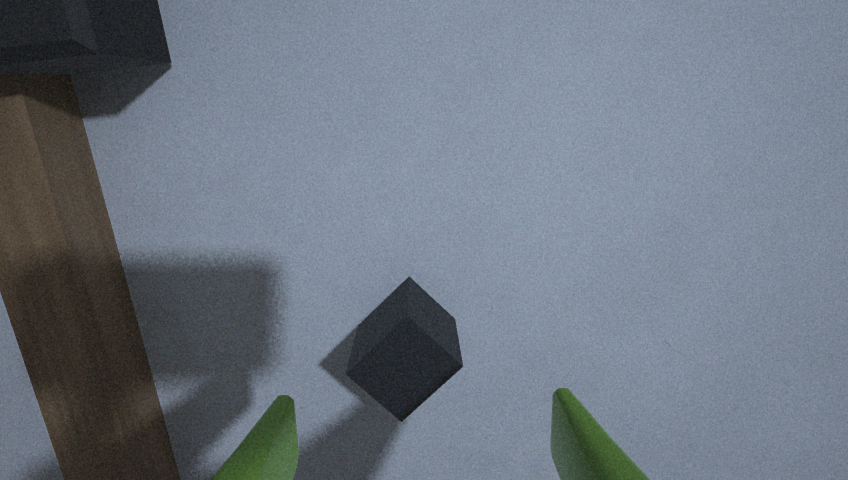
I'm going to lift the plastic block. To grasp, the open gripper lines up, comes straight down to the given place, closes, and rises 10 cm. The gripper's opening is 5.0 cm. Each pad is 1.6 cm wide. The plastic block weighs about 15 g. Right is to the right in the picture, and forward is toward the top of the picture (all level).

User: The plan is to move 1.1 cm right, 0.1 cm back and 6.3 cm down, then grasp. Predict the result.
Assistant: A finger hits the plastic block on the way in.

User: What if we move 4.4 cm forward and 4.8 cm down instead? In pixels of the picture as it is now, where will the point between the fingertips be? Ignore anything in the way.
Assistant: (421, 167)

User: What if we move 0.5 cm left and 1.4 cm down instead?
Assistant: (399, 386)

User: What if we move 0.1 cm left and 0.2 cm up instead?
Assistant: (416, 429)

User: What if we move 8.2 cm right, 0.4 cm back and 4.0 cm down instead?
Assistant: (723, 345)

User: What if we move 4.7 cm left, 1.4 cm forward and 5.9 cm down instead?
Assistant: (261, 262)

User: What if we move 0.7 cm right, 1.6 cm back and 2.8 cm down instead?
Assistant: (451, 412)
